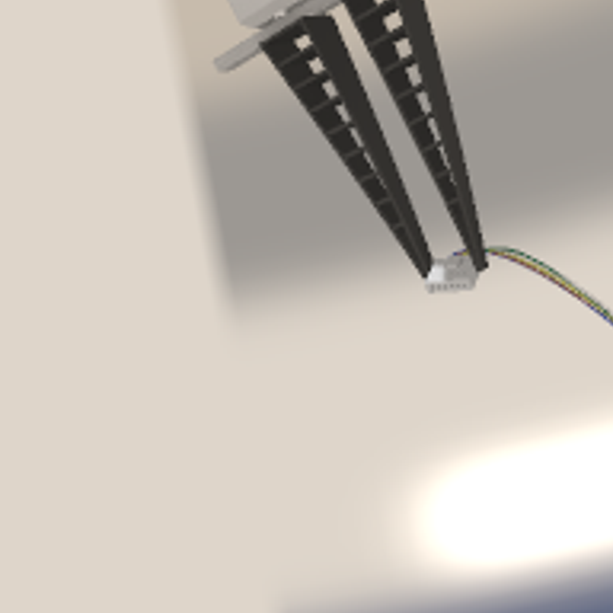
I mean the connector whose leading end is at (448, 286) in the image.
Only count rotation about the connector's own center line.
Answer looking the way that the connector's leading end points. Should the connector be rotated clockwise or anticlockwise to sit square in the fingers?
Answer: clockwise
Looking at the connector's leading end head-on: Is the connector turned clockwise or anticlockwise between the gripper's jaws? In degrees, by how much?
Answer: clockwise, 16 deg
